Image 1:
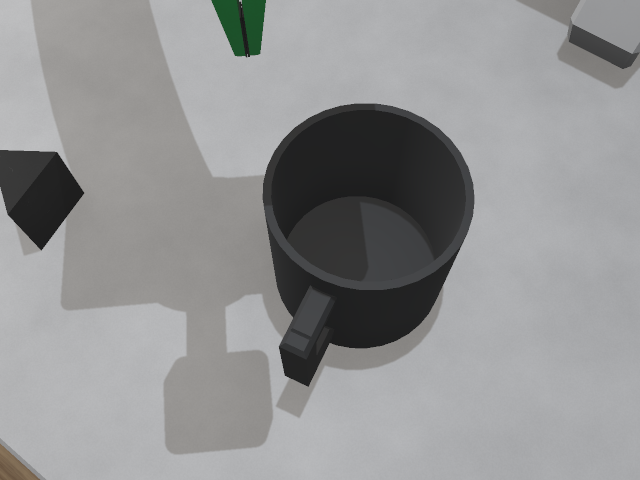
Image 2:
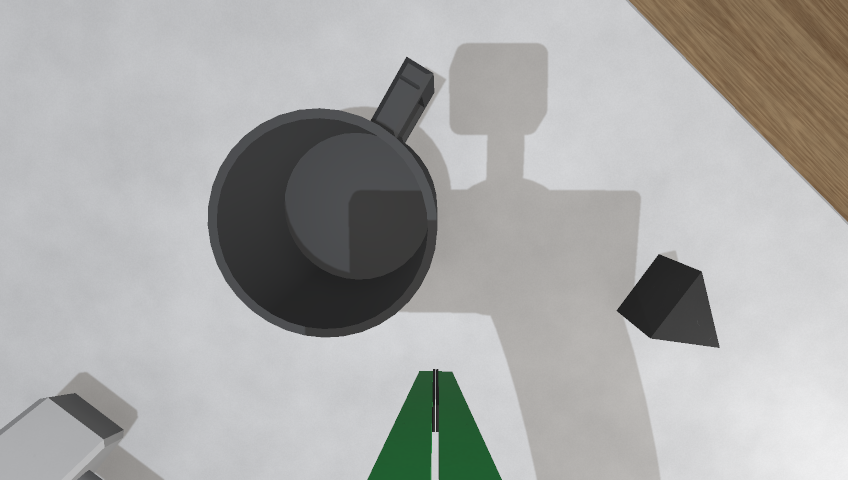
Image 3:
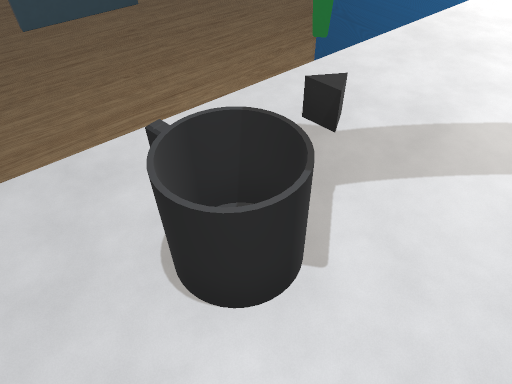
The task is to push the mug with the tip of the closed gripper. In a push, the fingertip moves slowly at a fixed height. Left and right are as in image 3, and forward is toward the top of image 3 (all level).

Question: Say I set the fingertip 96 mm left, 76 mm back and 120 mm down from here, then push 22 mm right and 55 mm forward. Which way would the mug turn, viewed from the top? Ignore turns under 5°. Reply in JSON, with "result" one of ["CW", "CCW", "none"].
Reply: {"result": "CW"}
